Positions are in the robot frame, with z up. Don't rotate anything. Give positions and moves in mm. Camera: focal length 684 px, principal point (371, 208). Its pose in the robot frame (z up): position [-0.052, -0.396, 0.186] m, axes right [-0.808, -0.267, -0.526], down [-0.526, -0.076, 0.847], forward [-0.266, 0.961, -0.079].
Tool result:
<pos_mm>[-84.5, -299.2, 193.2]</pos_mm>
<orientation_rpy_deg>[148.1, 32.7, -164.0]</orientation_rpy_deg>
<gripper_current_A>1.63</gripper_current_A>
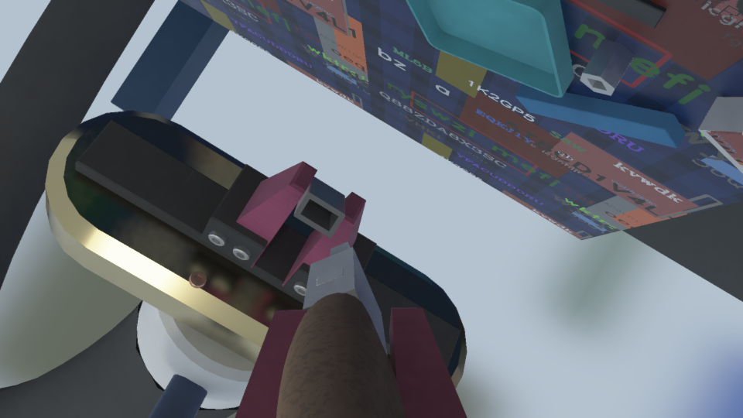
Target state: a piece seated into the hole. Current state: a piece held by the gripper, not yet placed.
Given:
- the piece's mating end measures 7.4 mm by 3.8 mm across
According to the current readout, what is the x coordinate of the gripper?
-84.5 mm
